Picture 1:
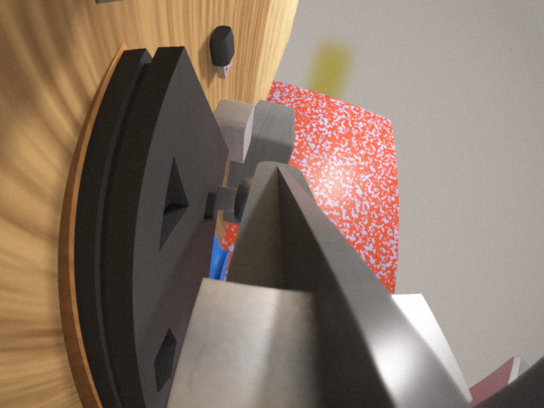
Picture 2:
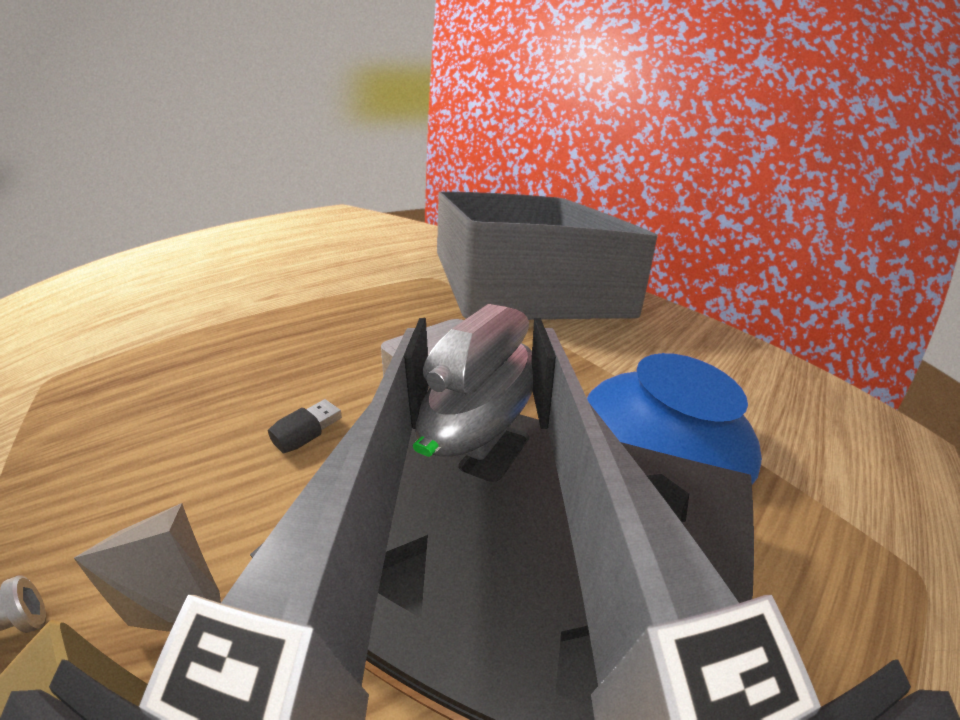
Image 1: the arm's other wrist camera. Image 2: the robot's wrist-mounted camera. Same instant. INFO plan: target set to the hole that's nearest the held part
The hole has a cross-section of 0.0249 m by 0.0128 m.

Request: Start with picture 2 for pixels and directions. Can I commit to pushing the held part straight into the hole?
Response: Not yet. Move the held part 4 mm right and 4 mm closer to the camera. Then guide it straight in.
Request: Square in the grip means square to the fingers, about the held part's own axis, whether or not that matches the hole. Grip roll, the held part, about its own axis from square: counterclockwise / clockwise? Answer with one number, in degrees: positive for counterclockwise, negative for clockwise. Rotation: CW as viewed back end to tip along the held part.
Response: -29
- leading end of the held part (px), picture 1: [220, 198]
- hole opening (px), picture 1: [211, 207]
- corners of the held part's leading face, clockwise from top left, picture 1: [217, 185], [225, 190], [222, 209], [214, 208]
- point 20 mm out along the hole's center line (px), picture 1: [250, 213]
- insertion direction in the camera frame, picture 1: [-0.98, -0.16, -0.07]
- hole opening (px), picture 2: [495, 450]
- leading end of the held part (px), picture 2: [484, 435]
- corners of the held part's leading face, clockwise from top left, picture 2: [485, 412], [513, 421], [482, 461], [452, 450]
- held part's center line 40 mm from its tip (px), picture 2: [481, 321]
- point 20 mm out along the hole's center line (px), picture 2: [496, 399]
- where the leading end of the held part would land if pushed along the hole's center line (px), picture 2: [484, 443]
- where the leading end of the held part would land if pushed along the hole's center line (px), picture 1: [213, 197]
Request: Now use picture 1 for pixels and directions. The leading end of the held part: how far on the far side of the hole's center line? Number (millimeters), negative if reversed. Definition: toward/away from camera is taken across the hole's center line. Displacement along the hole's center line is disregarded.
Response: 2
